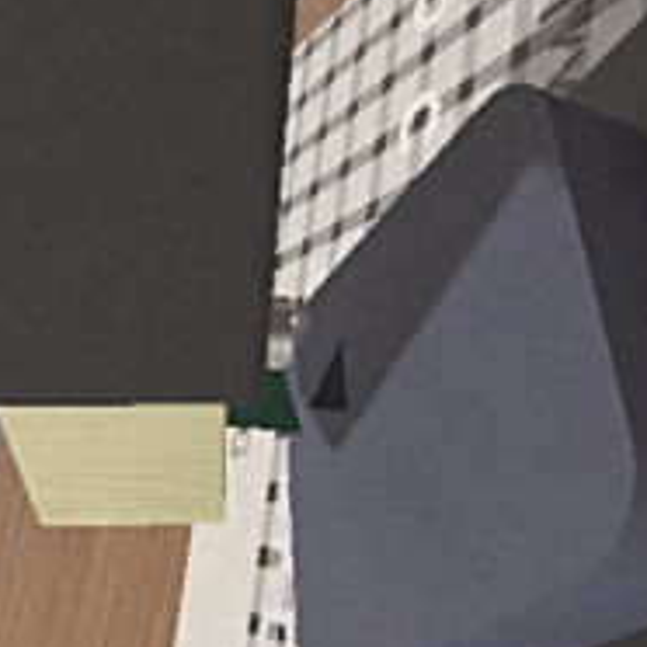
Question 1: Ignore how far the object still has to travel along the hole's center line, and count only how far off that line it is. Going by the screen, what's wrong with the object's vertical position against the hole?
It's low

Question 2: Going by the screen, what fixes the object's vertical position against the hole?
Bring it higher

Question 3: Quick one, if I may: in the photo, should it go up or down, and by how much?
Up, 5 mm

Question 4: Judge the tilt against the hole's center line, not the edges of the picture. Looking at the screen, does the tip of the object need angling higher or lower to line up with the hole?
Lower

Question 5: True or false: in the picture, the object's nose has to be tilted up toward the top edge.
False

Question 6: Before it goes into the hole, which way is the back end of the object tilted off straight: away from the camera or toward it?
The back end is tilted 16° toward the camera.

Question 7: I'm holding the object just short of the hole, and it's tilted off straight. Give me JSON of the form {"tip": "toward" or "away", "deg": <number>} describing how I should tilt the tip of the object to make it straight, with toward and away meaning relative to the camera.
{"tip": "toward", "deg": 16}
